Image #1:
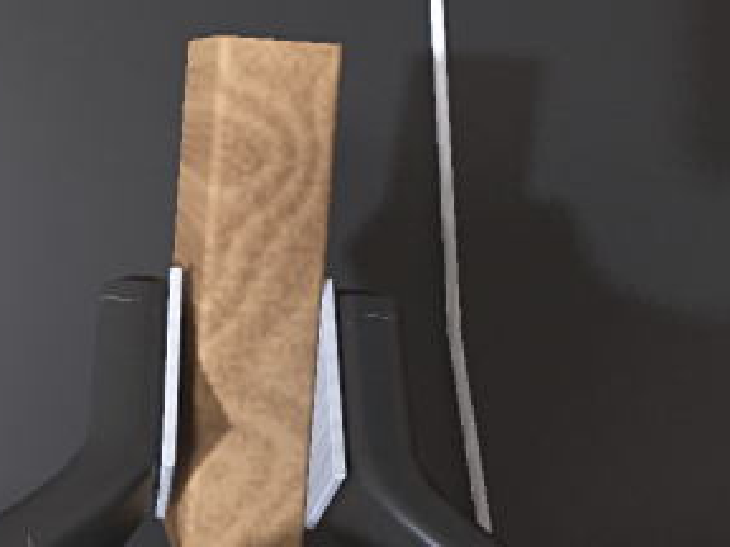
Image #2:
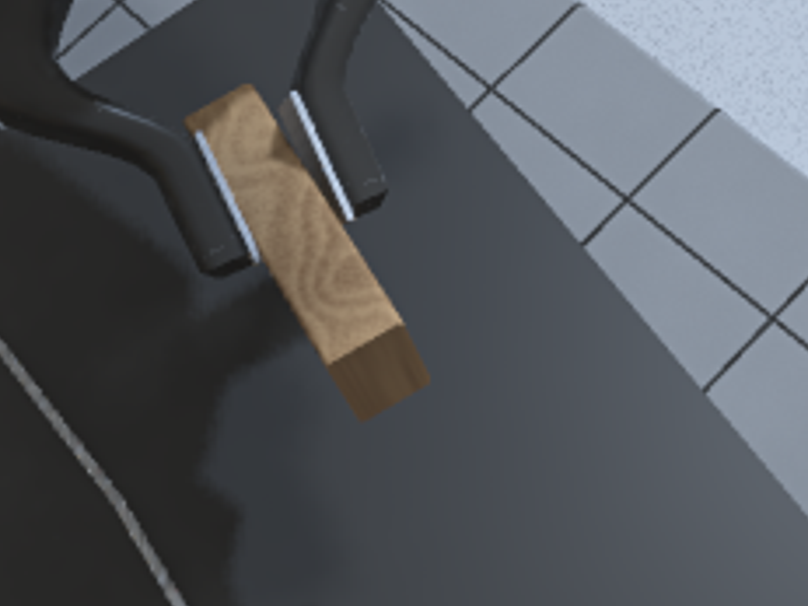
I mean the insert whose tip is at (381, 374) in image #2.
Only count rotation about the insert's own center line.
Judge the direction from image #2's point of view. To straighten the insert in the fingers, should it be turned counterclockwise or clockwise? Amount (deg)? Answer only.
clockwise, 9 deg
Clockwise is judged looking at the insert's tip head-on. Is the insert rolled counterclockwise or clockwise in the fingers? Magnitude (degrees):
counterclockwise, 9 deg
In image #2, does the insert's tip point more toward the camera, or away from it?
toward
